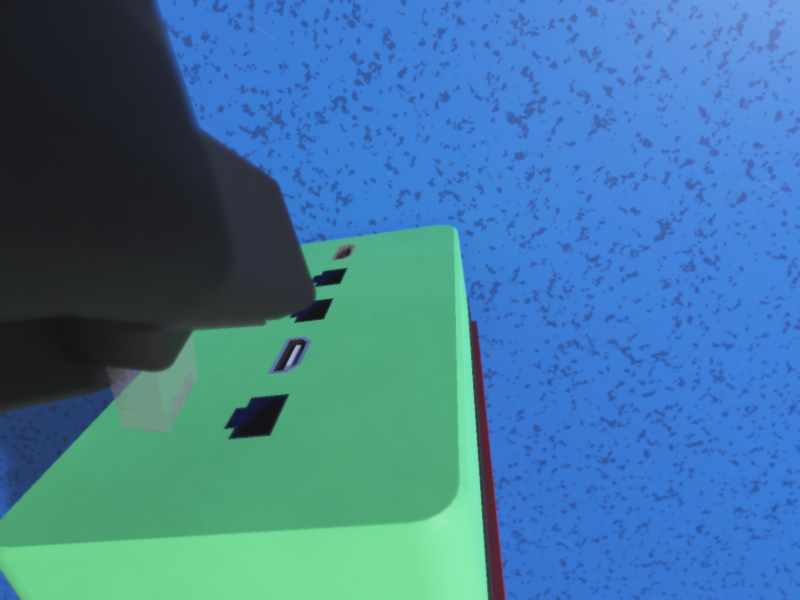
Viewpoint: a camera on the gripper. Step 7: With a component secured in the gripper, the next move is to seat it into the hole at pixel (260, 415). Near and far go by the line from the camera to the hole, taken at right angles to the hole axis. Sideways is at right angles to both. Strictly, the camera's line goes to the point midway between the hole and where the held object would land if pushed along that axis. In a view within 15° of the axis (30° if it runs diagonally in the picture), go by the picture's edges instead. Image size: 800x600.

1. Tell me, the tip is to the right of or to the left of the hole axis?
Left
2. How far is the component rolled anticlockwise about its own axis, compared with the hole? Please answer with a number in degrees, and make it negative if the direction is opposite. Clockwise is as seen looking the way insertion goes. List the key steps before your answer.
Across its tip, its midline runs from (133, 398) to (191, 405)
Matched to the hole, that would run from (133, 397) to (191, 405)
So it's rolled about 1° anticlockwise
Answer: 1
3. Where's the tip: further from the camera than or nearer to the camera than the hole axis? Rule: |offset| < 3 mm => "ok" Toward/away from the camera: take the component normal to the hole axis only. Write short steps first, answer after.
Tip at (162, 401), hole at (260, 415)
Gap along the axis ≈ 17.6 mm
Pushed straight in, it lands at (200, 490)
Its miss has a component of 44.3 px nearer to the camera
Scale that way ≈ 3.11 px/mm
Offset = 44.3 / 3.11 = 14.2 mm
Answer: Nearer
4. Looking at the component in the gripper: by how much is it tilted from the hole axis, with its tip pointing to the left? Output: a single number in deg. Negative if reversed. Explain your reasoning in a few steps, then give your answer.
Tip at (162, 401)
10 mm back along its center line: (152, 352)
If it were straight, that would be at (138, 344)
The difference has a component of 11.9 px to the right
At about 7.77 px/mm, that's 11.9 / 7.77 = 1.5 mm
Its back end leans asin(1.5 / 10) = 9° that way, so its tip points to the left
Answer: 9
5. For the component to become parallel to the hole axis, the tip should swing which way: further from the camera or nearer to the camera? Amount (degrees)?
Nearer, 18°
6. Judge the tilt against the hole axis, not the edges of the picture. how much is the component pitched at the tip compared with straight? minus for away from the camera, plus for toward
-18°
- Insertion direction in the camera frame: [0.17, 0.90, 0.40]
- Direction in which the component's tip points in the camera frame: [-0.11, 0.81, 0.58]
